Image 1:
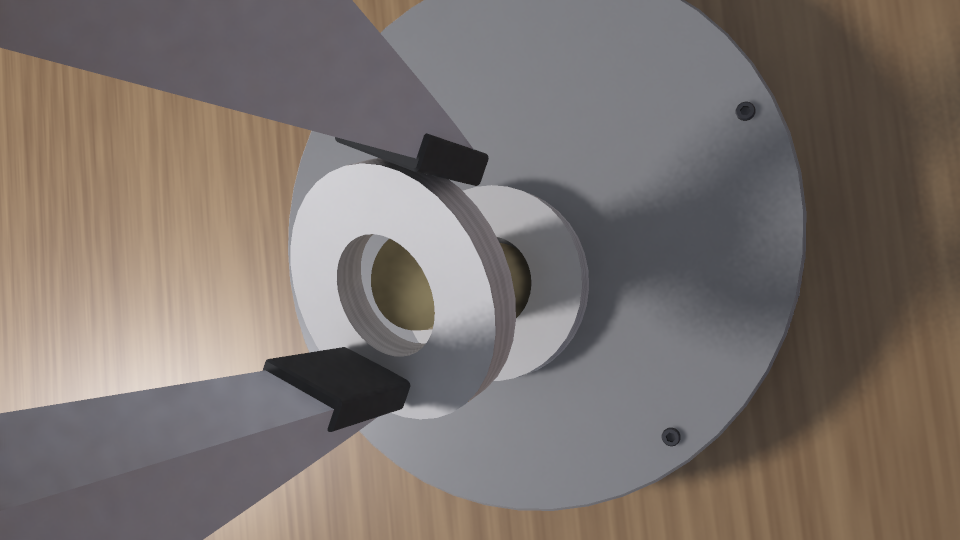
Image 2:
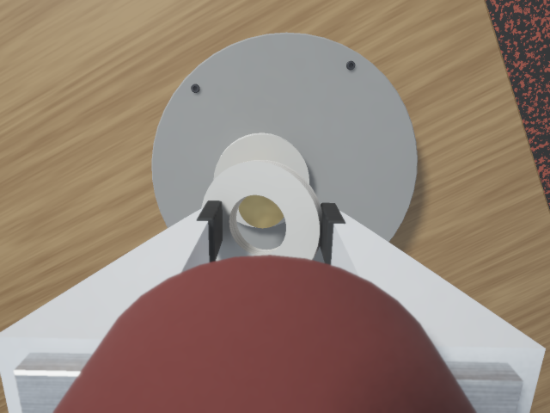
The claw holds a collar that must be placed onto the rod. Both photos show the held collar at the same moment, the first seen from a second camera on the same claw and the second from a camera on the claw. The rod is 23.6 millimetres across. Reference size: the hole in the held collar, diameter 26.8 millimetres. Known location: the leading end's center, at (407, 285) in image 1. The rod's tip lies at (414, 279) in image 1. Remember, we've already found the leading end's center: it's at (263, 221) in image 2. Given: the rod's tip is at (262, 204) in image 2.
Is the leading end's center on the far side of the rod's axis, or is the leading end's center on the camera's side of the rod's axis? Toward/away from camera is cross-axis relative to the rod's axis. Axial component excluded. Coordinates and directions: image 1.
camera's side

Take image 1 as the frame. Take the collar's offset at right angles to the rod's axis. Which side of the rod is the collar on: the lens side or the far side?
the lens side

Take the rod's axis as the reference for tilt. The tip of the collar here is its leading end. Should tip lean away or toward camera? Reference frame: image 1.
away

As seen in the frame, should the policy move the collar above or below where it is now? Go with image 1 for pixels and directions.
Above

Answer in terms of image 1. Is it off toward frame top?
No

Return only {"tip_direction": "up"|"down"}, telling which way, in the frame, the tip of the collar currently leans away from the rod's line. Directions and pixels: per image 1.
{"tip_direction": "up"}

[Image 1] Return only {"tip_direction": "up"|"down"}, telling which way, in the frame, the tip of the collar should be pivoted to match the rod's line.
{"tip_direction": "down"}
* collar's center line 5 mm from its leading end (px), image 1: (391, 292)
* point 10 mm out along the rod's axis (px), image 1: (392, 278)
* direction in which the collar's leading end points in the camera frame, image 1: [0.57, -0.29, 0.77]
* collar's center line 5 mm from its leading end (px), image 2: (259, 223)
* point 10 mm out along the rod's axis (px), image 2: (263, 211)
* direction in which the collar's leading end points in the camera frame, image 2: [0.35, -0.19, 0.92]
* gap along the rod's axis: 10.9 mm
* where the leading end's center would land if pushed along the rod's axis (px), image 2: (262, 213)
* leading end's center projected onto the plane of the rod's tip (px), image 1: (430, 286)

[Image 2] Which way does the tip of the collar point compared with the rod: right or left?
Right
